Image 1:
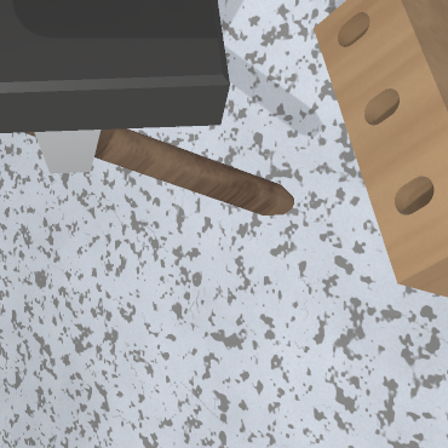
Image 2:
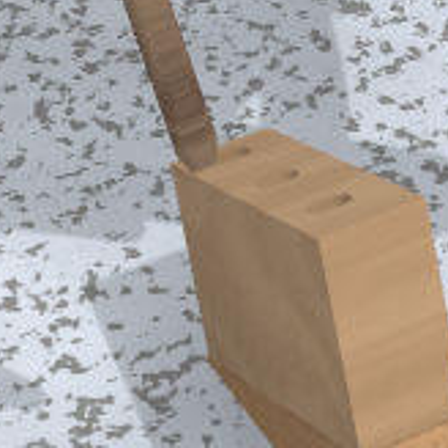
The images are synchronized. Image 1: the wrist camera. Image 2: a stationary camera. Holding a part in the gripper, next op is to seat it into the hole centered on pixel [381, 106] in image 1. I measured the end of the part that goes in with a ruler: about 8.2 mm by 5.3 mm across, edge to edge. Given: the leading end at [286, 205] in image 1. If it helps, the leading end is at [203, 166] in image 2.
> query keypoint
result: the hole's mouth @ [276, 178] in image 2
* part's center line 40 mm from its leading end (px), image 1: [119, 146]
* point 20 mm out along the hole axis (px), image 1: [315, 78]
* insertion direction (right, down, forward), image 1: [0.82, 0.26, 0.51]
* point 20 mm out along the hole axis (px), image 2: [257, 80]
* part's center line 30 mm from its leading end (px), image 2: [150, 12]
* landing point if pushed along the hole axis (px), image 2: [217, 234]
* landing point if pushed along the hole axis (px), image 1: [329, 218]
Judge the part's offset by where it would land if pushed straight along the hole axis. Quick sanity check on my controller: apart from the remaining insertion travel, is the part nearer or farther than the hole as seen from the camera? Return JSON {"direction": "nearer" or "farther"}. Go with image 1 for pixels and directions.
{"direction": "farther"}
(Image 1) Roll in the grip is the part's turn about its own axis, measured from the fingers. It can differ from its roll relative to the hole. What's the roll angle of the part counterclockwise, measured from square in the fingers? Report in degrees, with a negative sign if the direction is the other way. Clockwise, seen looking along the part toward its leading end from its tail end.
4
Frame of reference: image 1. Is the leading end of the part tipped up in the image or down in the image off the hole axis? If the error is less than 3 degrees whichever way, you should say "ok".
ok
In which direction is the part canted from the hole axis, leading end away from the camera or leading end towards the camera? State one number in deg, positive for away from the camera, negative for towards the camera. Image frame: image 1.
-9
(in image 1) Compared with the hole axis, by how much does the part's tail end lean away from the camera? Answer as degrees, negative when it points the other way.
9
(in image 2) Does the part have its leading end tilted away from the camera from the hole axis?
no
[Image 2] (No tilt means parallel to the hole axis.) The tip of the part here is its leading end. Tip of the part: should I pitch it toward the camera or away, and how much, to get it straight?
Away, 5°
